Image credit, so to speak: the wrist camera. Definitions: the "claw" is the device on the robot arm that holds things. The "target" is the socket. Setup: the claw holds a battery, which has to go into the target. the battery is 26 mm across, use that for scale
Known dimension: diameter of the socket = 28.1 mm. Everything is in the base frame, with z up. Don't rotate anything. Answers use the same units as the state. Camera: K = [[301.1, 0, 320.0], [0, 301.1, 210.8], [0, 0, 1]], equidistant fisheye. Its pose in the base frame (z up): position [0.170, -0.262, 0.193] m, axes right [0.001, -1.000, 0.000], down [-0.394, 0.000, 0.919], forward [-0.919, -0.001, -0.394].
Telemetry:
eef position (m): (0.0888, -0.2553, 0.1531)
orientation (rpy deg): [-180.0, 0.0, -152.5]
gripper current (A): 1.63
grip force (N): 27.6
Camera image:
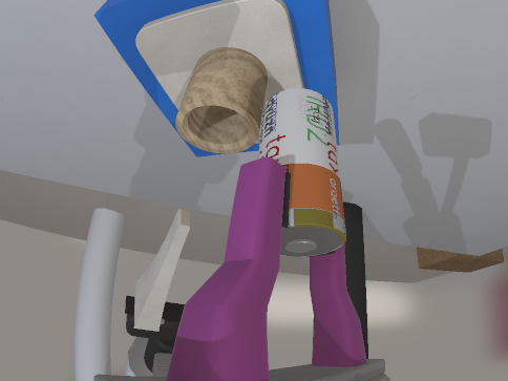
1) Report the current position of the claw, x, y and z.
(0.0888, -0.2553, 0.1531)
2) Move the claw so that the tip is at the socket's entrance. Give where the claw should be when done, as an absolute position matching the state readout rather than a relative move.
(0.0725, -0.2179, 0.1457)
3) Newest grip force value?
27.6 N
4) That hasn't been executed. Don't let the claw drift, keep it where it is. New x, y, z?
(0.0888, -0.2553, 0.1531)
